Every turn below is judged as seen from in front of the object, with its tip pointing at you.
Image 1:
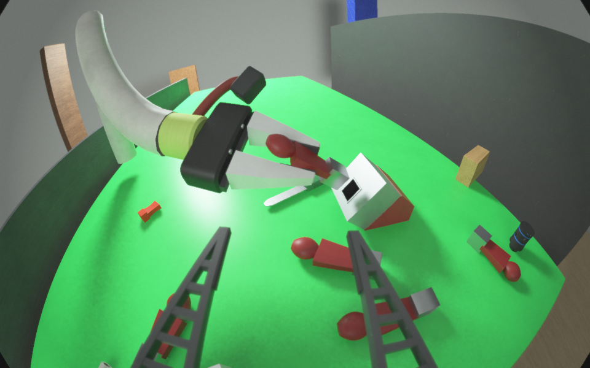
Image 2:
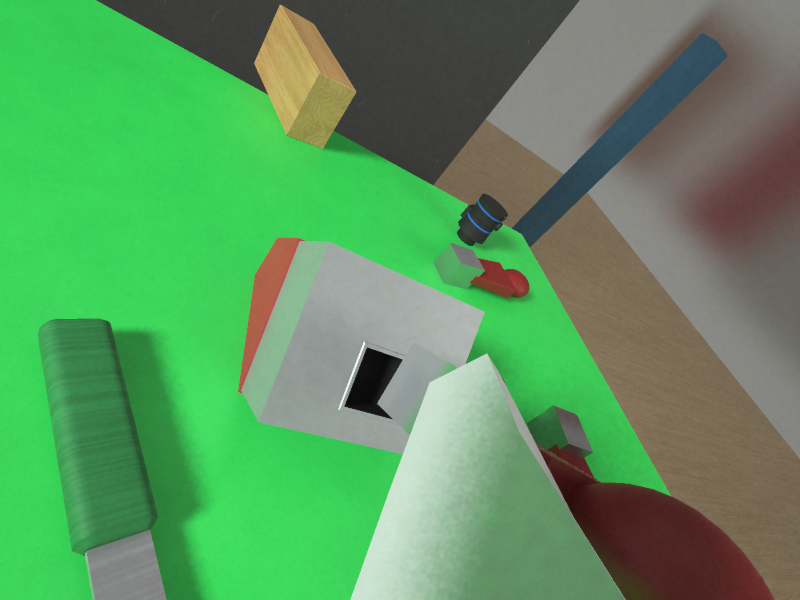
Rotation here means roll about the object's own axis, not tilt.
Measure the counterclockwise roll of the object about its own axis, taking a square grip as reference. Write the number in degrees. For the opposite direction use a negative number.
-21.8
